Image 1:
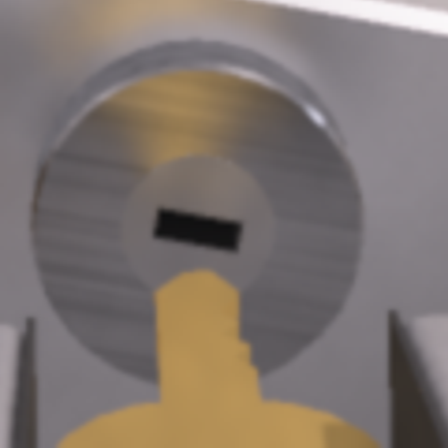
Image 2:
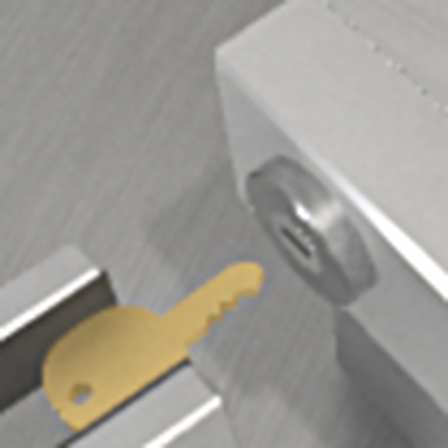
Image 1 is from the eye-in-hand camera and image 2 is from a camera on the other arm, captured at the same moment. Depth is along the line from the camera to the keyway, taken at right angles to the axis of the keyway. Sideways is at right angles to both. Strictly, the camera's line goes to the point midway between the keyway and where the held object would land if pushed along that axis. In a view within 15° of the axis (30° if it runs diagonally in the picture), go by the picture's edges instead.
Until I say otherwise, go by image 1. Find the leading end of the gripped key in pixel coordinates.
(198, 285)

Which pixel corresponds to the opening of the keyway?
(197, 229)

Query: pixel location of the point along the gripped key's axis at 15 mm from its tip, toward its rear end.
(209, 396)

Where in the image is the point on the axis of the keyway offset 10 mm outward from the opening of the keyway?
(204, 292)

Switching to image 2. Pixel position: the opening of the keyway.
(295, 242)

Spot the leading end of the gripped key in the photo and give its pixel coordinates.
(260, 269)

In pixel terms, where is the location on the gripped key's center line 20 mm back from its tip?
(164, 339)

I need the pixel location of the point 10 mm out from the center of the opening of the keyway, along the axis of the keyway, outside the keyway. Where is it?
(249, 276)

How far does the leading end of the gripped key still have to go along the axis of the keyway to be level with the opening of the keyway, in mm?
7.6 mm

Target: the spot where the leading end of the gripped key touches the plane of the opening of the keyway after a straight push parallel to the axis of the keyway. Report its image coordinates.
(295, 243)

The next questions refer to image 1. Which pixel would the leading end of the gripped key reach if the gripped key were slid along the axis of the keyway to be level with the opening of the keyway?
(193, 238)

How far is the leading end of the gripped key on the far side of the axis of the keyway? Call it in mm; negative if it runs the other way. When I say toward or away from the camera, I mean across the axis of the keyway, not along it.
+0.7

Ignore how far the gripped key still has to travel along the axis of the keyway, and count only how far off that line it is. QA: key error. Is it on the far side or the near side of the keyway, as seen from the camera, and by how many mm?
Far side, 0.7 mm

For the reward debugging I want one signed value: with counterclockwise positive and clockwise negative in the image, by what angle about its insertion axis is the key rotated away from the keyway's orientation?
11°

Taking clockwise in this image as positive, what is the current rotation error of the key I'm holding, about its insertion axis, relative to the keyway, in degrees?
-11°
